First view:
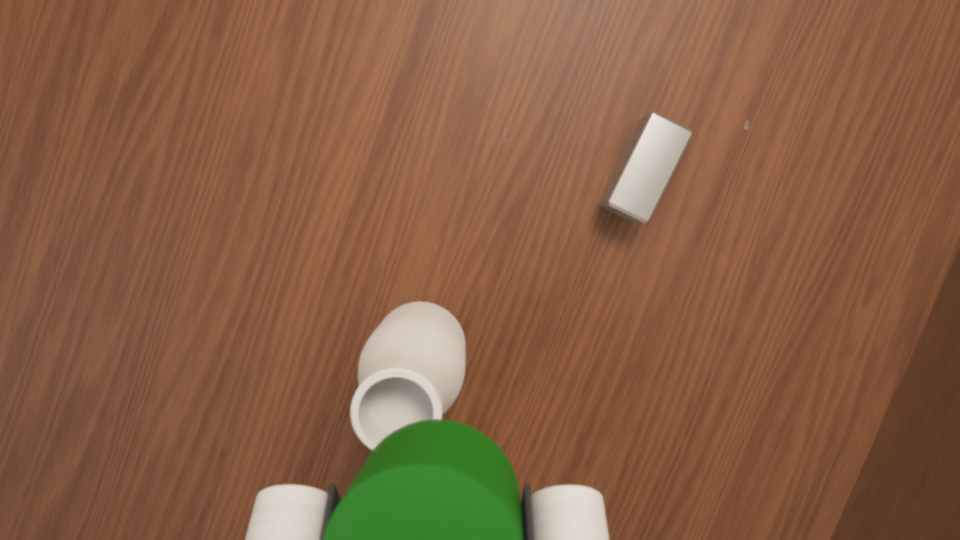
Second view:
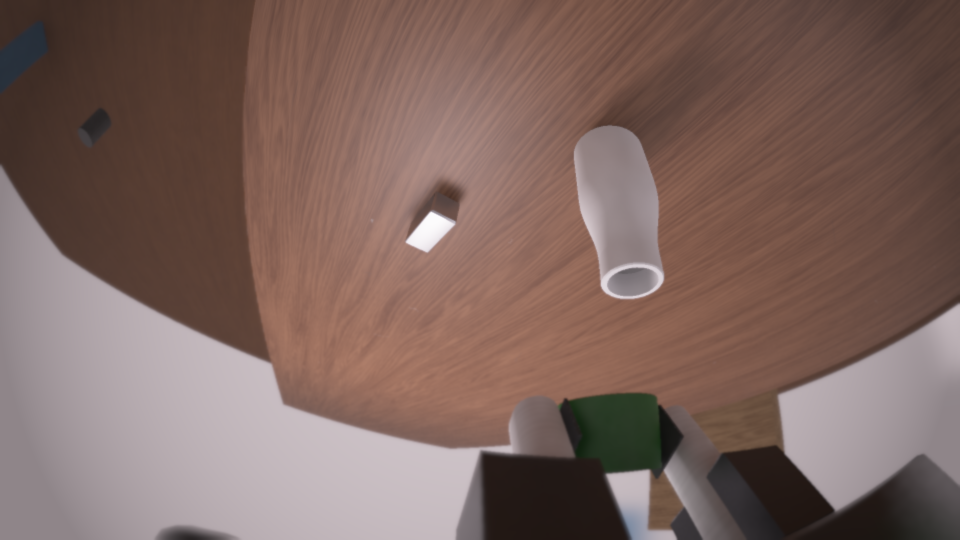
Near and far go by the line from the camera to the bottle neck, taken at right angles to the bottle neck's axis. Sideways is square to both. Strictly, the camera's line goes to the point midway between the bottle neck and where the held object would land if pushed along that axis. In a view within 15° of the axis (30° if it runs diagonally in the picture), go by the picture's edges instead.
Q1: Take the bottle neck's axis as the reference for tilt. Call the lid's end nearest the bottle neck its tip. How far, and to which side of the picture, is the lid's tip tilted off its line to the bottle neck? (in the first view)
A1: 4° to the right

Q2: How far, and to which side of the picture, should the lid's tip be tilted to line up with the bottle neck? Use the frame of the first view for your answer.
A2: 4° to the left

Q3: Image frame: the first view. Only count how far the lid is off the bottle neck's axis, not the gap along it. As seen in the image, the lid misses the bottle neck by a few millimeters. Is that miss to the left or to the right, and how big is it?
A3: To the right, 11.9 mm

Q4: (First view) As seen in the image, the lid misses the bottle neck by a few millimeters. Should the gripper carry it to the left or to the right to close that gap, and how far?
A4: To the left, 11.9 mm
